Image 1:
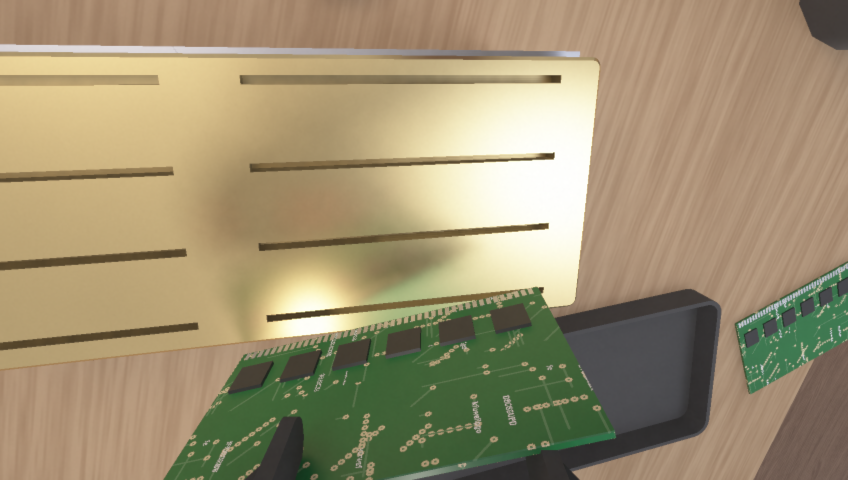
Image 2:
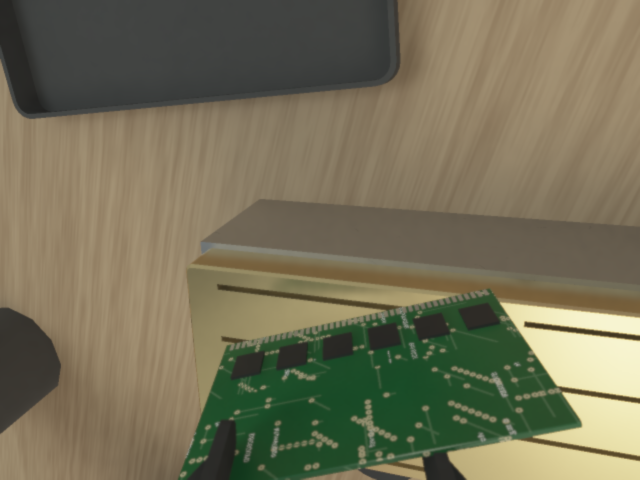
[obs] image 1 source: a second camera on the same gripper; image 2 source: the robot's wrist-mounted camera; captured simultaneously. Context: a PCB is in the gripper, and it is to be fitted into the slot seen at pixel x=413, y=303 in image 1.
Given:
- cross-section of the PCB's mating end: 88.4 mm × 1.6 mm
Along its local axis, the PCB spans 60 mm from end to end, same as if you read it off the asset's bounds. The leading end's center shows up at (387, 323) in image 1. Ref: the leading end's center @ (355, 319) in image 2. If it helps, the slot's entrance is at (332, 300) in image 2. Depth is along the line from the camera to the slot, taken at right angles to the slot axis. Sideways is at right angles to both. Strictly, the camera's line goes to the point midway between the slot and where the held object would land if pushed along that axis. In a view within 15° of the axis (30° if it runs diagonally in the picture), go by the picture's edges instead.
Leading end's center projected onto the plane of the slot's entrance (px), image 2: (361, 304)
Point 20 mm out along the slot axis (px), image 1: (429, 334)
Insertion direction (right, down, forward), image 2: [0.25, -0.32, 0.91]
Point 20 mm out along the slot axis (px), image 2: (318, 329)
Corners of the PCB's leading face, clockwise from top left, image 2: (232, 343), (483, 289), (483, 293), (234, 347)
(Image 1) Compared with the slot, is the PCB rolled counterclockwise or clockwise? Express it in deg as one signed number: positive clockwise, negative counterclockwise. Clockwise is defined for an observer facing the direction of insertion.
-14
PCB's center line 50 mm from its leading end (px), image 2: (365, 429)
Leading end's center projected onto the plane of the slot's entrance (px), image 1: (382, 307)
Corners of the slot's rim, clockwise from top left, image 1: (271, 314), (539, 287), (539, 293), (272, 321)
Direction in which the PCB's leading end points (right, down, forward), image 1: [0.00, -0.32, 0.95]
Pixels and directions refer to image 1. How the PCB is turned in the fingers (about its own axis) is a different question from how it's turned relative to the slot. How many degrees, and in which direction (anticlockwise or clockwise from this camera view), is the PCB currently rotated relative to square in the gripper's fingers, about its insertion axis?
14°, anticlockwise
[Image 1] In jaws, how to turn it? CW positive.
+14°
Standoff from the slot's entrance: 10.8 mm
